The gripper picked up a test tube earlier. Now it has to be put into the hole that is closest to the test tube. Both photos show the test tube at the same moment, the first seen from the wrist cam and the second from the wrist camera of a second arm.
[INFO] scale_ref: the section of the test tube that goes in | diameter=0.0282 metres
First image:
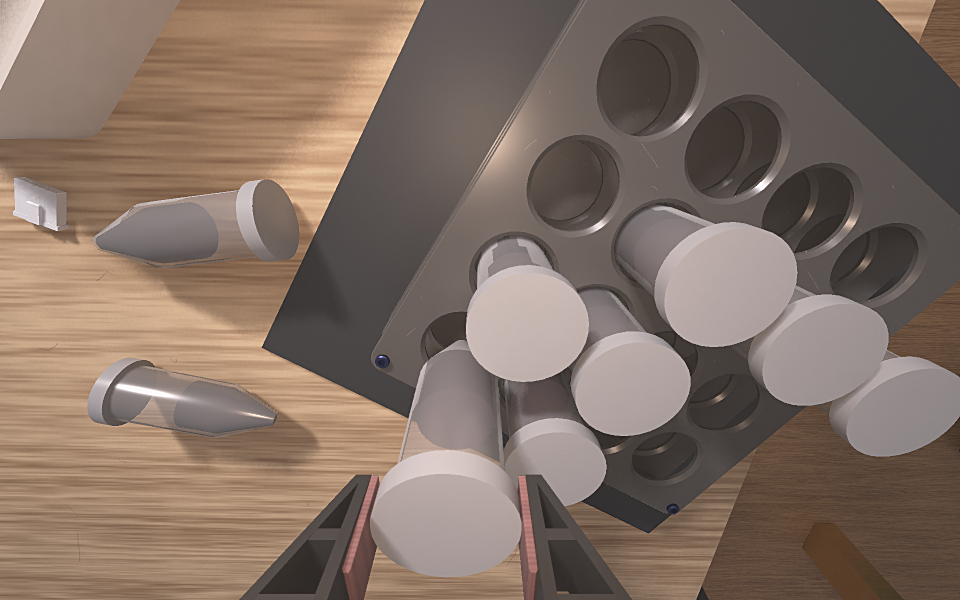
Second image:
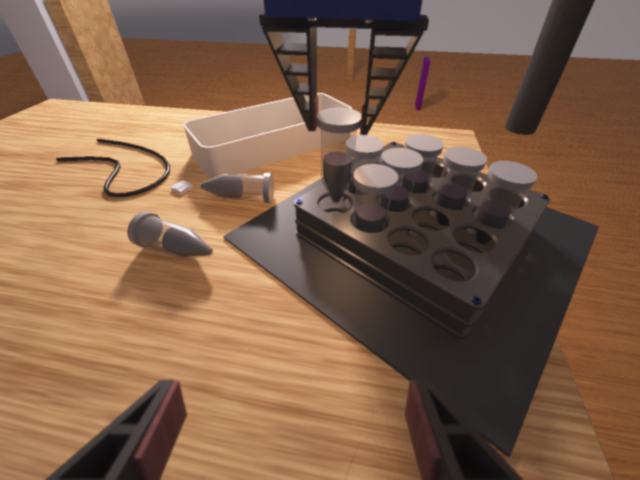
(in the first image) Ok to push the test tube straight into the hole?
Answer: Yes. It's lined up and straight, so slide it straight in.
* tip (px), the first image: [461, 347]
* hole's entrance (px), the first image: [461, 349]
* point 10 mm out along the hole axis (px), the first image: [460, 362]
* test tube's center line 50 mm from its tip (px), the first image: [454, 434]
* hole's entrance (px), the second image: [335, 202]
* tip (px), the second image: [335, 201]
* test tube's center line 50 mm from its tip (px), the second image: [337, 151]
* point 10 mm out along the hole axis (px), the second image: [336, 193]
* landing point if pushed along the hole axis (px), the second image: [335, 201]
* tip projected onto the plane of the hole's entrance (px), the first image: [461, 347]
